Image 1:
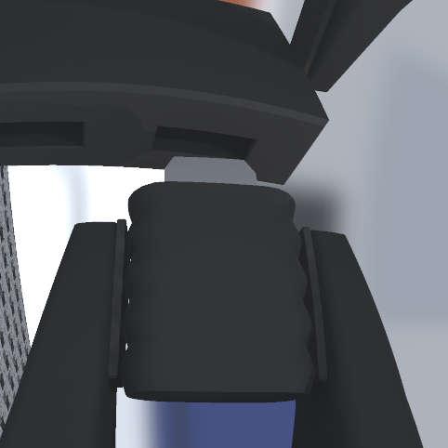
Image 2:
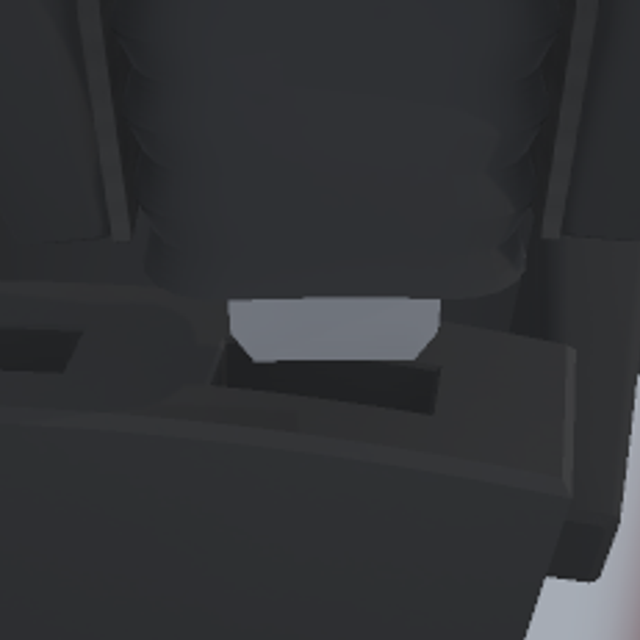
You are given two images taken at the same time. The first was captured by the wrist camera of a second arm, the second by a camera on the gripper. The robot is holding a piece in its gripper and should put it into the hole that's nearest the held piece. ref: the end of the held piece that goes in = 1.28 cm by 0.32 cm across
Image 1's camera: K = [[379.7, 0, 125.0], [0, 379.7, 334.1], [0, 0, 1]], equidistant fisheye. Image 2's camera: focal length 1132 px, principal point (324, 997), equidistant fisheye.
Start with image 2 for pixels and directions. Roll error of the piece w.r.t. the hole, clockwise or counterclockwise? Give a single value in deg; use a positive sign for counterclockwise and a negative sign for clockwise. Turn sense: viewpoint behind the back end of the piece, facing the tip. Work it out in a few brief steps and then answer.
Across its tip, its midline runs from (255, 349) to (412, 348)
Matched to the hole, that would run from (256, 341) to (411, 356)
So it's rolled about 10° counterclockwise
Answer: 10
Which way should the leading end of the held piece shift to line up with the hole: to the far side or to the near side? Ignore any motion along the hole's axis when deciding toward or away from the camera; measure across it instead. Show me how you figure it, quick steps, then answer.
Image 2: tip at (333, 348), hole at (325, 373)
Image 1: tip at (208, 163), hole at (203, 144)
Let g be the gap along the axis, d the offset away from image 2's camera, and s the offset to the right in image 2
s ≈ 0.4 mm
In image 2 it looks 1.7 mm out along the axis: 0.78 g + 0.62 d = 1.7
In image 1 it looks 2.8 mm out along the axis: 0.72 g - 0.67 d + 0.19 s = 2.8
Solving: g = 2.9 mm, d = -0.9 mm
Answer: Far side
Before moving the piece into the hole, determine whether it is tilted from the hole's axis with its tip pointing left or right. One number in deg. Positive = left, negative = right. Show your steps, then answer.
Tip at (333, 348)
20 mm back along its center line: (335, 75)
If it were straight, that would be at (356, 74)
The difference has a component of 21.3 px left
At about 19.1 px/mm, that's 21.3 / 19.1 = 1.1 mm
Its back end leans asin(1.1 / 20) = 3° that way, so its tip points right
Answer: -3
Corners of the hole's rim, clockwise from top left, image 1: (157, 127), (255, 140), (244, 161), (152, 151)
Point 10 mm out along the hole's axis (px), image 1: (212, 197)
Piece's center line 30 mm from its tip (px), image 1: (217, 372)
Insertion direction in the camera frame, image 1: [-0.01, -0.96, 0.28]
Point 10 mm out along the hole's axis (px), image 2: (334, 252)
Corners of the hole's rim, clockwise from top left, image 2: (225, 339), (436, 367), (429, 412), (209, 382)
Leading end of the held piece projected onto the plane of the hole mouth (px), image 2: (330, 382)
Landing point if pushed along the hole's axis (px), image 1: (205, 149)
